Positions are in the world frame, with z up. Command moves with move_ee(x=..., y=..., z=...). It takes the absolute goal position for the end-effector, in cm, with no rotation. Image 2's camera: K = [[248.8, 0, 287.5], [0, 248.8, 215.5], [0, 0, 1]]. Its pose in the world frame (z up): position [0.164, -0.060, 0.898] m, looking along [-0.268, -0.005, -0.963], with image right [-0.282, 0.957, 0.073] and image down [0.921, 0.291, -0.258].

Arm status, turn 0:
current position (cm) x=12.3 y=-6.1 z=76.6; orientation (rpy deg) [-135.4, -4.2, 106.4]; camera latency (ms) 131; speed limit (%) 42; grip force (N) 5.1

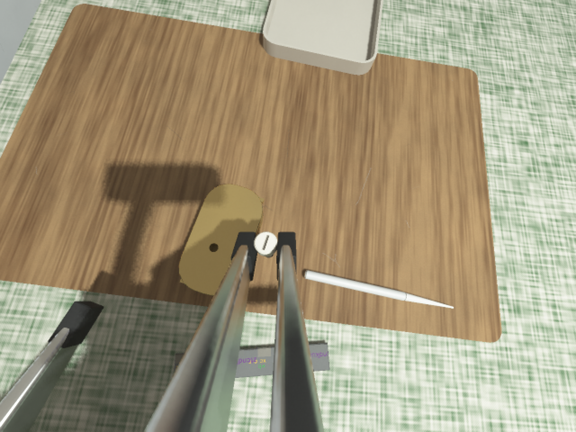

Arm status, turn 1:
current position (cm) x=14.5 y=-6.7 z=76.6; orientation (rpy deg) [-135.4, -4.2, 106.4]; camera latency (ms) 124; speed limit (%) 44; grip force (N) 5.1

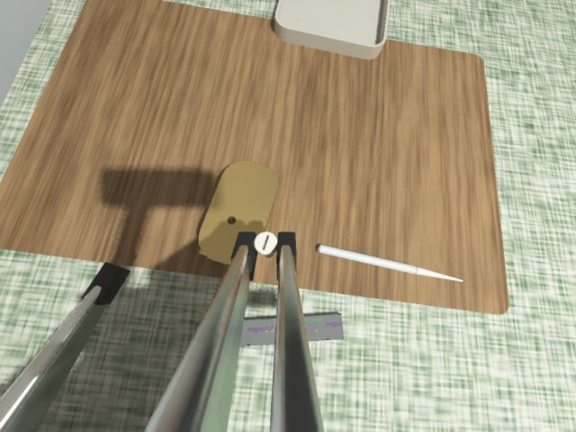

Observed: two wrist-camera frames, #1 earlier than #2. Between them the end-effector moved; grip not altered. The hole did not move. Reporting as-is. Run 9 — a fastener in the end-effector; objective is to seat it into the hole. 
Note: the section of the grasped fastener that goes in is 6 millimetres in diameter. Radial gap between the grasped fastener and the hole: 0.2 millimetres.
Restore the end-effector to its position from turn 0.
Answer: move_ee(x=12.3, y=-6.1, z=76.6)
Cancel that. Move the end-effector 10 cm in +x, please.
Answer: move_ee(x=24.5, y=-6.7, z=76.6)
